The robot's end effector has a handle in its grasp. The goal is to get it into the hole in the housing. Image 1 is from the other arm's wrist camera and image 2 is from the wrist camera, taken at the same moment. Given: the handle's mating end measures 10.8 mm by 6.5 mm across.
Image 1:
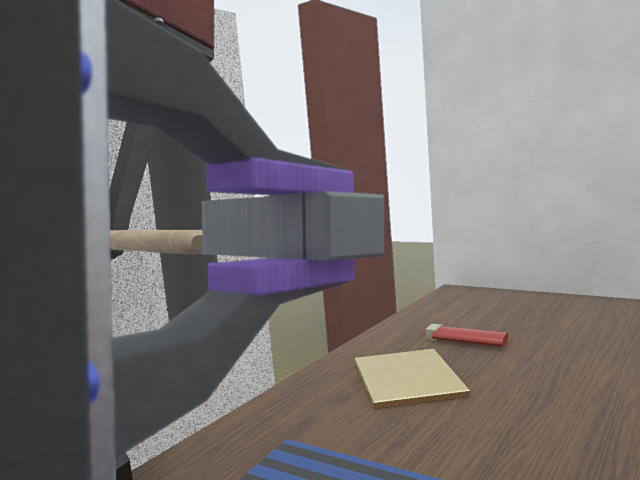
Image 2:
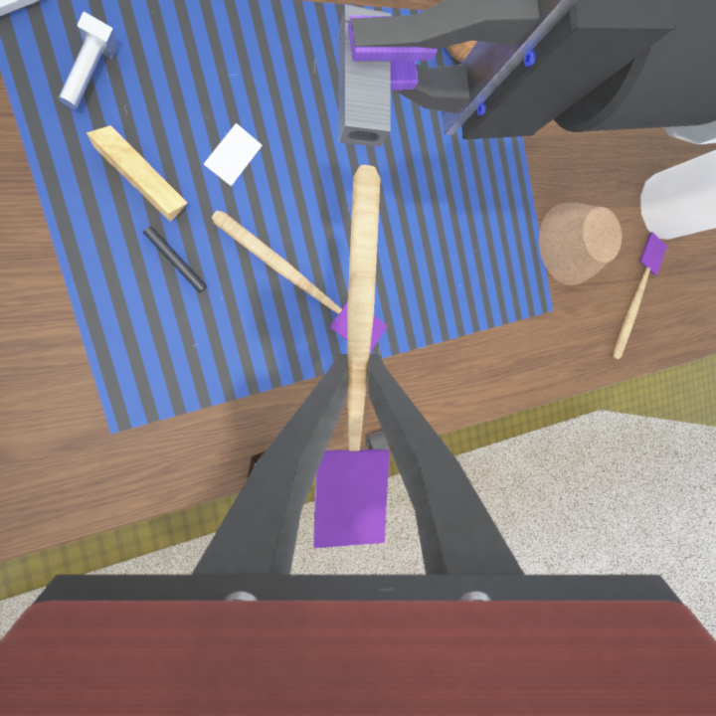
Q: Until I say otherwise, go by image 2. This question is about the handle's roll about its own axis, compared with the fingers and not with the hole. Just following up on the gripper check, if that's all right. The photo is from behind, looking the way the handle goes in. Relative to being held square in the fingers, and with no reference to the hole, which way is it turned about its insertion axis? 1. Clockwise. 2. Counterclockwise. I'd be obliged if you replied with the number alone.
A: 1

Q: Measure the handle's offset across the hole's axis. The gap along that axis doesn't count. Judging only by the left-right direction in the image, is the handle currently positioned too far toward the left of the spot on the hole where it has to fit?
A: No

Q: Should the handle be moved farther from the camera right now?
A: No

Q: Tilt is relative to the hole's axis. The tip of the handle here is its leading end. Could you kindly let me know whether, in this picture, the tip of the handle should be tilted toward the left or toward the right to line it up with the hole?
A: The tip should be tilted toward the left.

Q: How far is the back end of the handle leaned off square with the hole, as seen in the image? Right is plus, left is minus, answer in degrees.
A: -2.7°

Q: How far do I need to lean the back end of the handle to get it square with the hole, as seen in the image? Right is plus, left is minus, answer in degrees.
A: 2.7°
